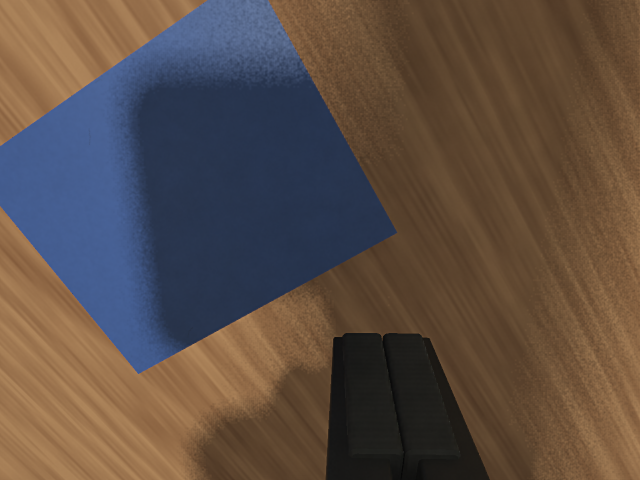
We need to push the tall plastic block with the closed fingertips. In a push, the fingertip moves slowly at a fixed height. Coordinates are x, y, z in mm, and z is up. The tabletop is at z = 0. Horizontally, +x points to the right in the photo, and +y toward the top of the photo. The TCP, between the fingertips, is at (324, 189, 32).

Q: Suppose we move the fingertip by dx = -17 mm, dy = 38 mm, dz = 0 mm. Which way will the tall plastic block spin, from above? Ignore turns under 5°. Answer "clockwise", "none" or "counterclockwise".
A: counterclockwise

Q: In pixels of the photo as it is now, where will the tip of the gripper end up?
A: (301, 192)

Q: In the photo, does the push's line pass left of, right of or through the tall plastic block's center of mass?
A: Right of it

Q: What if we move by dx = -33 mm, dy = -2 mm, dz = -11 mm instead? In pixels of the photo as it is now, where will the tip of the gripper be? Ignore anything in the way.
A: (244, 341)

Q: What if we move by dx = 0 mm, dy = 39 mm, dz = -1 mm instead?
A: (387, 189)

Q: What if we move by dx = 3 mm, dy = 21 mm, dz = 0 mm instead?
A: (399, 273)

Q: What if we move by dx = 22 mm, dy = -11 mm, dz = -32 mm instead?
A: (438, 334)
